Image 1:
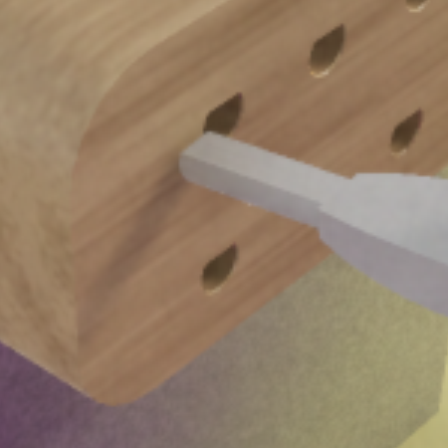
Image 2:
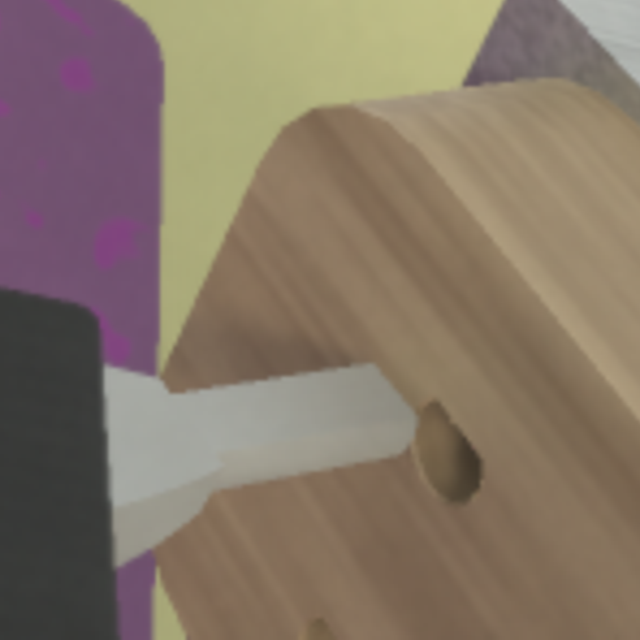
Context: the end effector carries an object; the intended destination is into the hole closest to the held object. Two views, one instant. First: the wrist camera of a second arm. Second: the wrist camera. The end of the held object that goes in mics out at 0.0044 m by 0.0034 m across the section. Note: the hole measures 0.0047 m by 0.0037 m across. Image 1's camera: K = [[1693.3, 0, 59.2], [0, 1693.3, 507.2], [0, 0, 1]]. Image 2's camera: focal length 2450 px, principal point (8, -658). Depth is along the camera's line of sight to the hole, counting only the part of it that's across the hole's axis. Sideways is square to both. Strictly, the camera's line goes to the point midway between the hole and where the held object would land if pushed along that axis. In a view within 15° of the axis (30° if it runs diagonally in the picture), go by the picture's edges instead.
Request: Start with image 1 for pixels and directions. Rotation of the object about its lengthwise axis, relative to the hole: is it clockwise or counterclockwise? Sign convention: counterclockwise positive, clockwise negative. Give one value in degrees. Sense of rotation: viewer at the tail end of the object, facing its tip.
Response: 3

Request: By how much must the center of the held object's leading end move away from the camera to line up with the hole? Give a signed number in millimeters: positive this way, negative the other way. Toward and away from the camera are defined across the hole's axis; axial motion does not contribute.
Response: 1.9

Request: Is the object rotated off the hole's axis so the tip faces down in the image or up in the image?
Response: down

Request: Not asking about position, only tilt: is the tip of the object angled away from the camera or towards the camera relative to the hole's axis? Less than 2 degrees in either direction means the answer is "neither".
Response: away

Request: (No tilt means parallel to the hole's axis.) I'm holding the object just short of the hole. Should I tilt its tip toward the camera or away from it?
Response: Toward the camera.

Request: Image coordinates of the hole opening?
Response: (223, 118)

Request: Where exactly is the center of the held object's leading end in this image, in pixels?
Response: (195, 154)

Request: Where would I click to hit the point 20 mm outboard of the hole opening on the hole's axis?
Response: (425, 217)

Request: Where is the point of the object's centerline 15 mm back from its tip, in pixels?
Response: (348, 208)

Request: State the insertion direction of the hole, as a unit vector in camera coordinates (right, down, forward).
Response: [-0.71, -0.49, 0.50]

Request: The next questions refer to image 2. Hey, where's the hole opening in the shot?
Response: (446, 451)

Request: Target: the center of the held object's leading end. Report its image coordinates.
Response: (385, 408)

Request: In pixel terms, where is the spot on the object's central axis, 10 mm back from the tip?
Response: (243, 433)

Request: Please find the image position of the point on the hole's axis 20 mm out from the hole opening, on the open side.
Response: (115, 531)

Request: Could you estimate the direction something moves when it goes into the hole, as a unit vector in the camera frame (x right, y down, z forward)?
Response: [0.83, 0.07, 0.55]

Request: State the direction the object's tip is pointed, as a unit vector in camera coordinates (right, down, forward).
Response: [0.77, 0.15, 0.62]

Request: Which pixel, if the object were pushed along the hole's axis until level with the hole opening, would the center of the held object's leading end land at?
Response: (391, 407)

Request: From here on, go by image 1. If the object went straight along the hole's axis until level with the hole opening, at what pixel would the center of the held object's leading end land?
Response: (192, 153)

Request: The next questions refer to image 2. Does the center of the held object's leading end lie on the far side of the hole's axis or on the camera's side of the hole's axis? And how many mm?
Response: 3.2 mm to the far side
